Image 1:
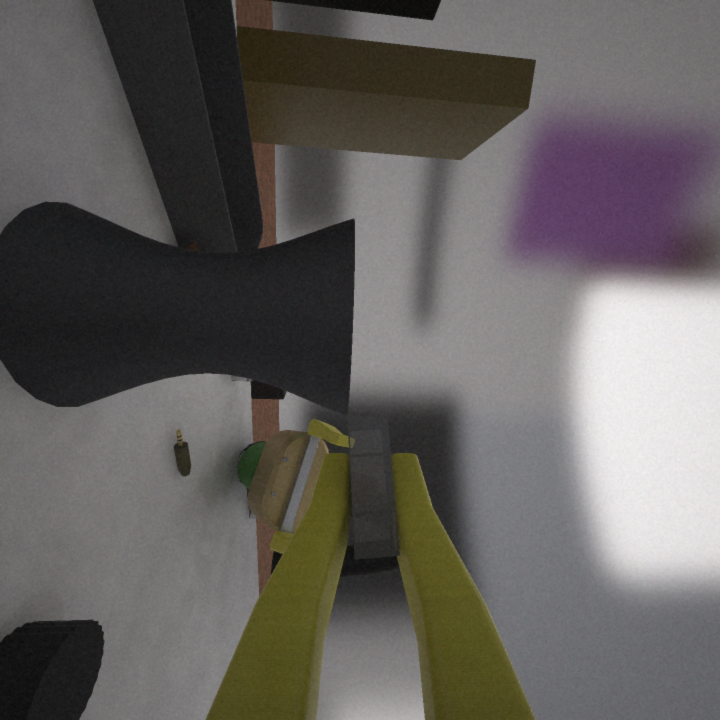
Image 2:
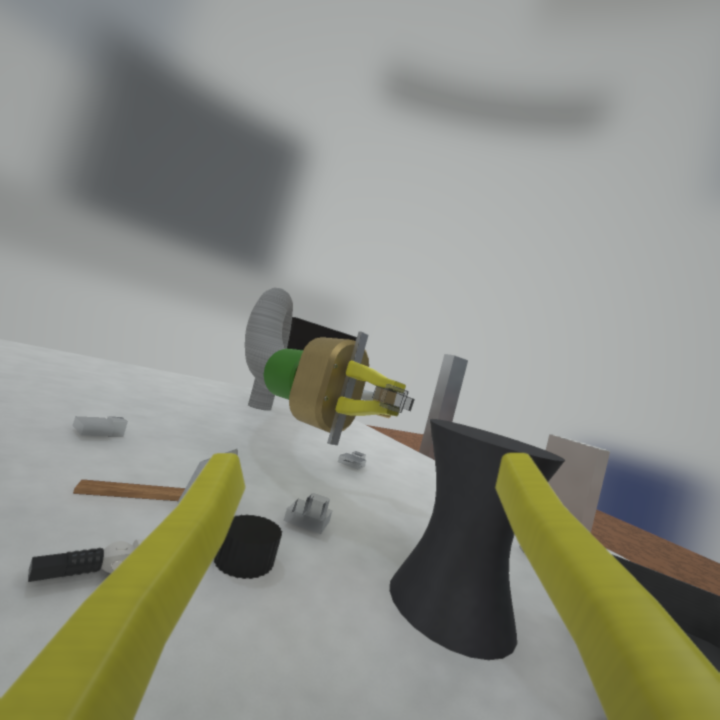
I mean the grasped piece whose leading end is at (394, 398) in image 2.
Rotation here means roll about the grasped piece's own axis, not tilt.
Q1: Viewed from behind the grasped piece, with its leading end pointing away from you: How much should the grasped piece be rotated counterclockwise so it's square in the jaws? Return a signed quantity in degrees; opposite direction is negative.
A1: -4
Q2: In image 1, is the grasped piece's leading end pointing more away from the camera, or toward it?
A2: Away
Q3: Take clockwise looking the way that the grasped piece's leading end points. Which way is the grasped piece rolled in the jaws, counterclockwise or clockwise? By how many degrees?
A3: Counterclockwise, 4°
